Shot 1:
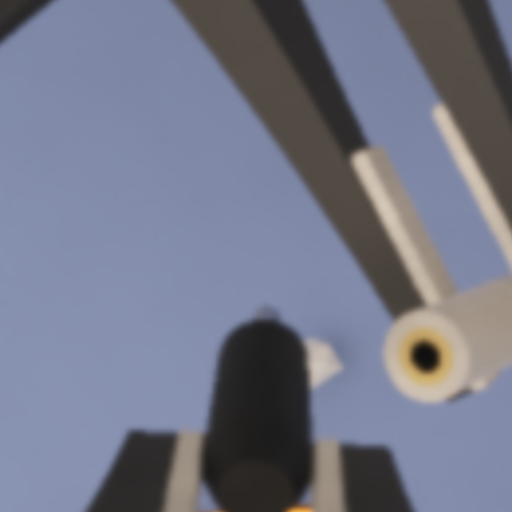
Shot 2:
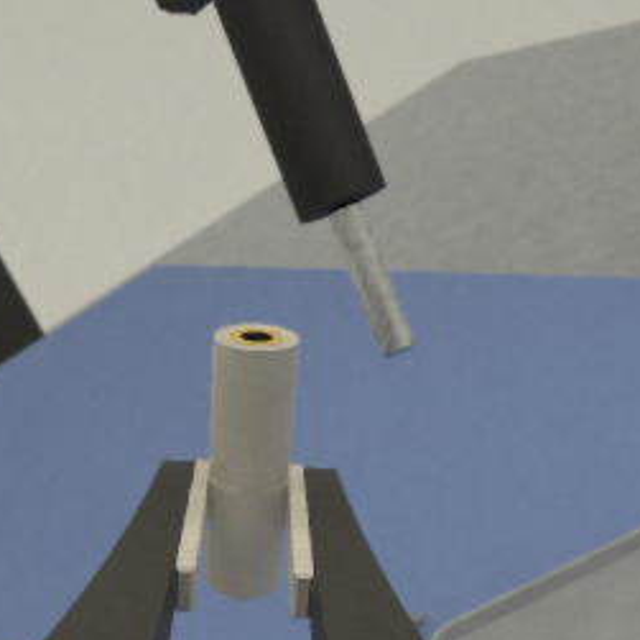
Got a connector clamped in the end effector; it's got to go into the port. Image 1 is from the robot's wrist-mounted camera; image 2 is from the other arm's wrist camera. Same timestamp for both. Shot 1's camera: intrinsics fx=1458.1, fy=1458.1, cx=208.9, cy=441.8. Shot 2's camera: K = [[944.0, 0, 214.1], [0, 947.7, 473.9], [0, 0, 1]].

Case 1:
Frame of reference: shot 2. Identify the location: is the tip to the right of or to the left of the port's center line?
right
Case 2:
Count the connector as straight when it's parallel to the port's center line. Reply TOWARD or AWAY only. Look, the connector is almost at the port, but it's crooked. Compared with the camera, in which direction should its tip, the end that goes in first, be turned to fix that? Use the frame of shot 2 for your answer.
AWAY
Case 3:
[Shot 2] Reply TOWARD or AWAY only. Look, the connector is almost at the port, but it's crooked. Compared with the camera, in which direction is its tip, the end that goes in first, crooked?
TOWARD
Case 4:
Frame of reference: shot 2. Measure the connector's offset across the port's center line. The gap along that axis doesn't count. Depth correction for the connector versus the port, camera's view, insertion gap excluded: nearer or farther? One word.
farther
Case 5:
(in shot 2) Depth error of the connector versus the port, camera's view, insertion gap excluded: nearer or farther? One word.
nearer
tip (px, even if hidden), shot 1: (266, 320)
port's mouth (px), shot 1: (425, 356)
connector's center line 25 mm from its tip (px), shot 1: (262, 382)
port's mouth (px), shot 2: (256, 337)
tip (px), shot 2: (400, 353)
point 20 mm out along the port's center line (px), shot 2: (265, 175)
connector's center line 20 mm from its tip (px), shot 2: (336, 187)
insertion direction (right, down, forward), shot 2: [-0.03, 0.90, 0.44]
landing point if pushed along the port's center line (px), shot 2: (397, 377)
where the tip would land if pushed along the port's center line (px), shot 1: (278, 315)
